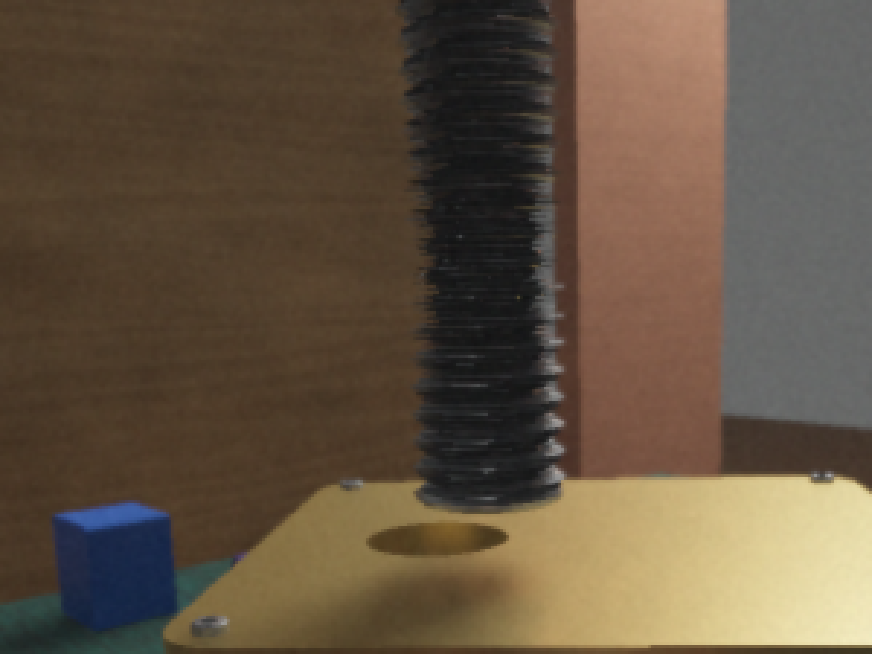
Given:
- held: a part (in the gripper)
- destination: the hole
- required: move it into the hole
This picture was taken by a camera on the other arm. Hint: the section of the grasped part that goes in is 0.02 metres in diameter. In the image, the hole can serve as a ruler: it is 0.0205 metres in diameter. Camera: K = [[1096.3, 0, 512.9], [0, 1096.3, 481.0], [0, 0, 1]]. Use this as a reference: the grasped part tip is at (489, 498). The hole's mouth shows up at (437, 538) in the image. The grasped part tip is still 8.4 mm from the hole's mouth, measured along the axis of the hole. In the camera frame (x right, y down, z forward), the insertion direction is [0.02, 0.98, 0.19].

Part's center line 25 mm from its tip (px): (484, 305)
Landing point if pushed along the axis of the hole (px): (491, 560)
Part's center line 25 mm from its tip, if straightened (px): (484, 305)
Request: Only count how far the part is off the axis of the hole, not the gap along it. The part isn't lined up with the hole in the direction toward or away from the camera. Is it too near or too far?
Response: Too near
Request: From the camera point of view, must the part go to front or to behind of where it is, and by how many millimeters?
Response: To behind, 13.5 mm
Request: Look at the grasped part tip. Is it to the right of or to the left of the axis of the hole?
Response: Right
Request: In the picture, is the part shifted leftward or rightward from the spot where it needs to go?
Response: It's shifted rightward.
